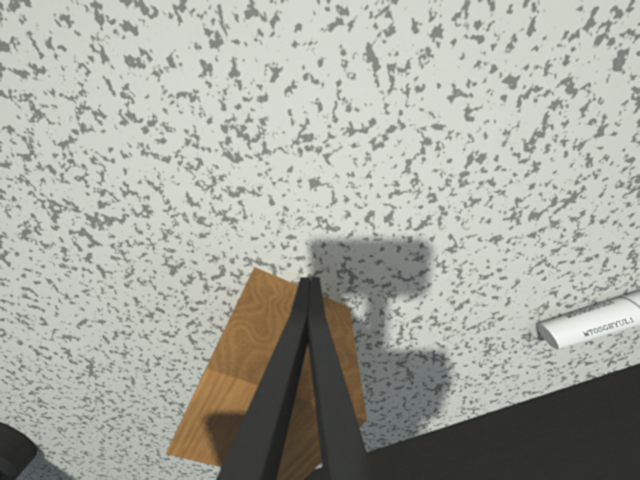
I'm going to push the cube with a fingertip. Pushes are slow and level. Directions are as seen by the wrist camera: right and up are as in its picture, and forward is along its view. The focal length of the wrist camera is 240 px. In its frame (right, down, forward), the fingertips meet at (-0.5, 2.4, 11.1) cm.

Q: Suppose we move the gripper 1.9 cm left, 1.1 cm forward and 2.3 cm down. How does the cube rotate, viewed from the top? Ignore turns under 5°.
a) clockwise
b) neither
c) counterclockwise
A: c

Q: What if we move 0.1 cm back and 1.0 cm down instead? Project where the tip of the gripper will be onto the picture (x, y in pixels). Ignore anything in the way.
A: (310, 313)
